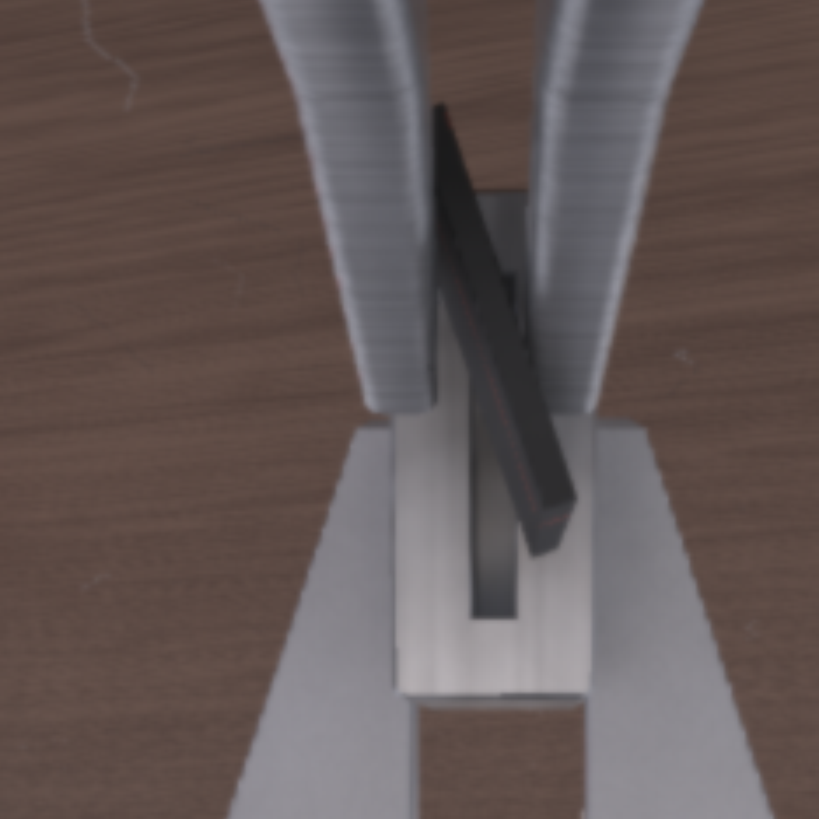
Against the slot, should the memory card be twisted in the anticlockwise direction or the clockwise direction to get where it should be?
clockwise
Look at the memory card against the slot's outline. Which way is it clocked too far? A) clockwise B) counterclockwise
B
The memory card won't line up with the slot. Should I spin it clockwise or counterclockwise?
Spin it 19° clockwise.
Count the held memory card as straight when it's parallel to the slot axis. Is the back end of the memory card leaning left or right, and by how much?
Right, 2°
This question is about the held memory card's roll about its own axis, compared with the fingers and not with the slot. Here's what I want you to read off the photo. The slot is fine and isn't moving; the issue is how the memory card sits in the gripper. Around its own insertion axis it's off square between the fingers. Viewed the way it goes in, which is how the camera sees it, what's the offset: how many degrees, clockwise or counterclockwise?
19 degrees counterclockwise
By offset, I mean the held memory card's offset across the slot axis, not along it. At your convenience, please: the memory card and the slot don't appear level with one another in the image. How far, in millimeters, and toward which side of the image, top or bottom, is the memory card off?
Toward the top, 3 mm
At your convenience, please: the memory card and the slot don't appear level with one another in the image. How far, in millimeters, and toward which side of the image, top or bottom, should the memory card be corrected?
Toward the bottom, 3 mm
